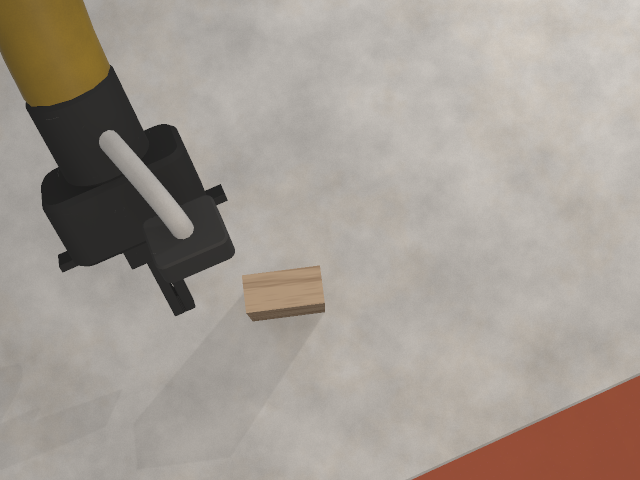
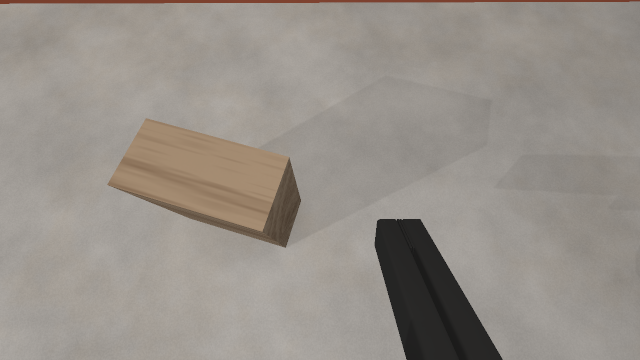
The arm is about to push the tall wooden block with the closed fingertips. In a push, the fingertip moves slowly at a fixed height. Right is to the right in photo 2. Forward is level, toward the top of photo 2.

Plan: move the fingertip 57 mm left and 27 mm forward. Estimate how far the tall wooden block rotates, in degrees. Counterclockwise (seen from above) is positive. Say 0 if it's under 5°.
17

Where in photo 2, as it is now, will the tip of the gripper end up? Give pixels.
(256, 170)

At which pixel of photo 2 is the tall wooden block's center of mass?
(228, 194)

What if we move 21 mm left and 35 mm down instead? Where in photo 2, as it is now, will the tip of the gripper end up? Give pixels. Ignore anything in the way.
(338, 242)

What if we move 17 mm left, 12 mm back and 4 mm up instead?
(356, 265)

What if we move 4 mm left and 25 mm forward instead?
(381, 173)

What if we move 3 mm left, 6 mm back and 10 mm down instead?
(384, 251)

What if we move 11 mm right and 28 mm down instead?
(403, 240)
